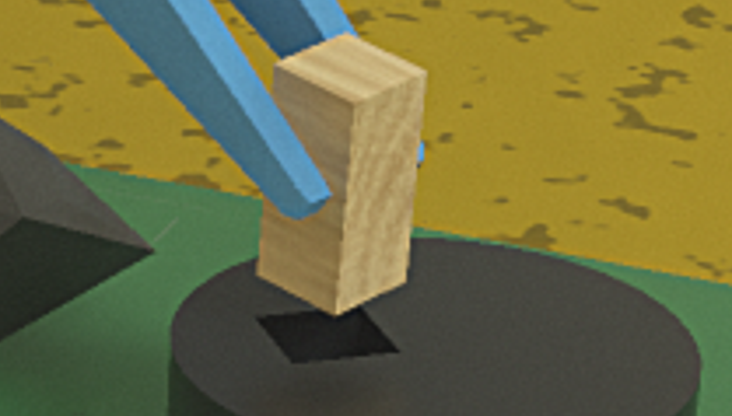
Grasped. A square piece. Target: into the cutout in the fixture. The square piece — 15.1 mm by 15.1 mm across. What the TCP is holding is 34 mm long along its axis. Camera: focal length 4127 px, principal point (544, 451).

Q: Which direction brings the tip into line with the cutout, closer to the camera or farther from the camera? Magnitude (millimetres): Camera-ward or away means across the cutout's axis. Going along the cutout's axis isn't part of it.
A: 0.2 mm closer

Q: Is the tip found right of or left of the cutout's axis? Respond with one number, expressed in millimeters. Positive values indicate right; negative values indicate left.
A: 0.2

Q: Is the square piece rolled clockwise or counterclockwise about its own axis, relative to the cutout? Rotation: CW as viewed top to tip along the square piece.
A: Counterclockwise
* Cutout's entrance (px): (326, 334)

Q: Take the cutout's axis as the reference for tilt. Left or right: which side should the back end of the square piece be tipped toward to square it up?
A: Left

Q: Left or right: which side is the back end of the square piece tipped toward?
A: Right
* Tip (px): (331, 278)
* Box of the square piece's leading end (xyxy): [257, 241, 405, 316]

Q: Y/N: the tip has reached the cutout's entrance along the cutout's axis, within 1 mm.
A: No
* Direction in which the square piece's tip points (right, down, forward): [-0.11, 0.84, 0.53]
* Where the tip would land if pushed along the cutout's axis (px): (328, 333)

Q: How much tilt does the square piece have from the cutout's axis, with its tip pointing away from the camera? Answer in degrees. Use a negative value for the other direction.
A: 6
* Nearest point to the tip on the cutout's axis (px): (330, 278)
